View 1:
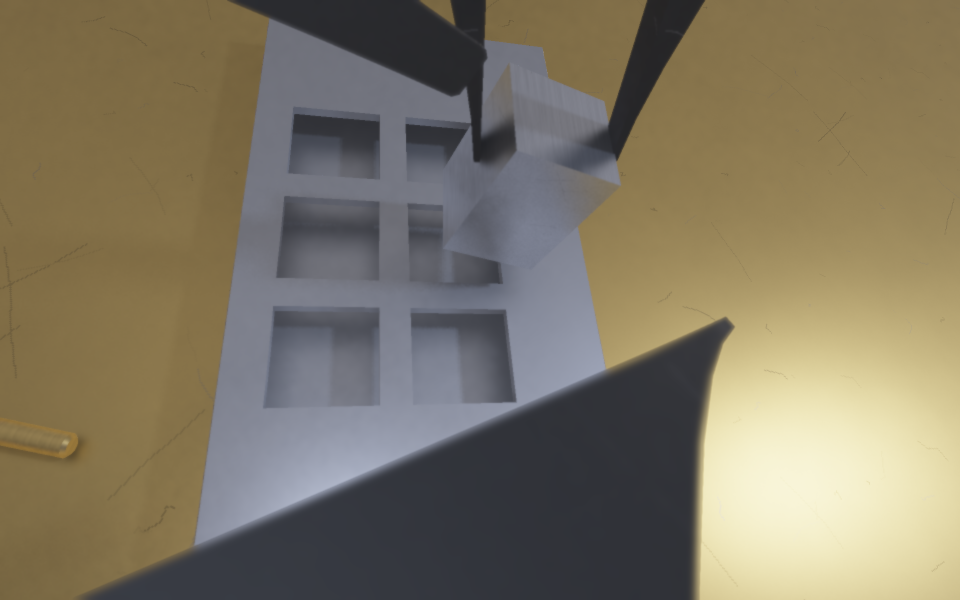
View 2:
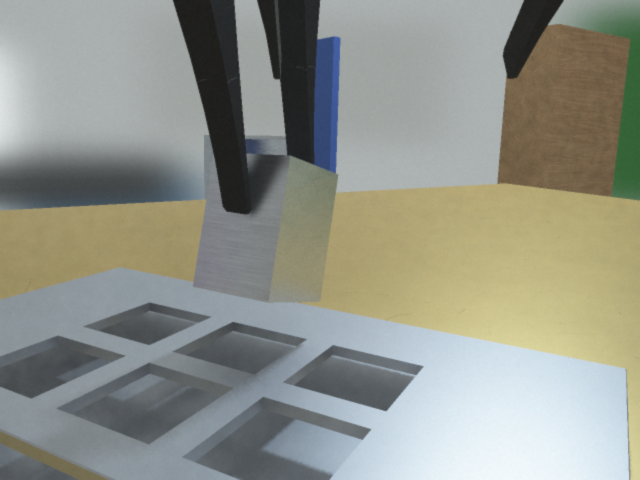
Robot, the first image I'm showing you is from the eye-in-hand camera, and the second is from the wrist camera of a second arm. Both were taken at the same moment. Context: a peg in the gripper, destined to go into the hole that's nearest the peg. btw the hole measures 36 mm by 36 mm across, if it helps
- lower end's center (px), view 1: (486, 219)
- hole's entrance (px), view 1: (454, 242)
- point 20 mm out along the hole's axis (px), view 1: (463, 212)
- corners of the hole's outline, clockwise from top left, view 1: (407, 203), (494, 208), (503, 283), (409, 281)
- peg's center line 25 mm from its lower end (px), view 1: (520, 178)
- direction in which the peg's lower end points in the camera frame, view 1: [-0.44, 0.44, 0.79]
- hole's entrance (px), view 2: (242, 345)
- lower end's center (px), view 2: (258, 294)
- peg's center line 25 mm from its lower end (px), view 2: (267, 230)
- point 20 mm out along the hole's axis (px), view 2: (242, 294)
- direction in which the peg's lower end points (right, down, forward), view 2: [-0.14, 0.99, -0.05]
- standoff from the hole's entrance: 17.5 mm
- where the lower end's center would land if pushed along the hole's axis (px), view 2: (258, 337)
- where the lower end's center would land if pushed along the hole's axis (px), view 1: (477, 245)
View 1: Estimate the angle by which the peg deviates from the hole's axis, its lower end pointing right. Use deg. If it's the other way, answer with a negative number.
-13.5
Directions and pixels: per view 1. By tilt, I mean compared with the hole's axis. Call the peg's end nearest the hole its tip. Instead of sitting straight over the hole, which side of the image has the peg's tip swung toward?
Left
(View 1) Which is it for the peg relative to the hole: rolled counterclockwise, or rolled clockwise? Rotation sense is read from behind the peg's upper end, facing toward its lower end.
clockwise
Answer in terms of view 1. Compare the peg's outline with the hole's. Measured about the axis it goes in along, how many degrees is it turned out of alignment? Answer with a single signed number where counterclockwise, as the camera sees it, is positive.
-3.4 degrees
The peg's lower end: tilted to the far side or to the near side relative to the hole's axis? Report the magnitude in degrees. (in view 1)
4.9° to the near side
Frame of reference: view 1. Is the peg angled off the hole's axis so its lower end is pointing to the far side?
no
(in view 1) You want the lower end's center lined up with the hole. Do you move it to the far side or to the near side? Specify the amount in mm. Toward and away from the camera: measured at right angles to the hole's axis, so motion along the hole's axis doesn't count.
2.4 mm to the near side
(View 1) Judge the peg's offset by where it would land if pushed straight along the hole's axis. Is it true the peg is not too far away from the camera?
No
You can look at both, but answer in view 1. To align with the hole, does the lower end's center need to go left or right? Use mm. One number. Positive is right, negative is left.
-9.0
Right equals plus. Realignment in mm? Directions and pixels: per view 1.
-9.0 mm
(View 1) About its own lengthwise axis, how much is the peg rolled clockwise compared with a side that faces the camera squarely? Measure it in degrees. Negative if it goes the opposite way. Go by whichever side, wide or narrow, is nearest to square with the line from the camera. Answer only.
-32.4
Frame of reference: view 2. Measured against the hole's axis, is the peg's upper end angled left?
no
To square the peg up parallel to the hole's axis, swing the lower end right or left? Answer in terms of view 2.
right
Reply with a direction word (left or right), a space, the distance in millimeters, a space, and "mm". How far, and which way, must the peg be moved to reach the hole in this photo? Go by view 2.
left 5.9 mm
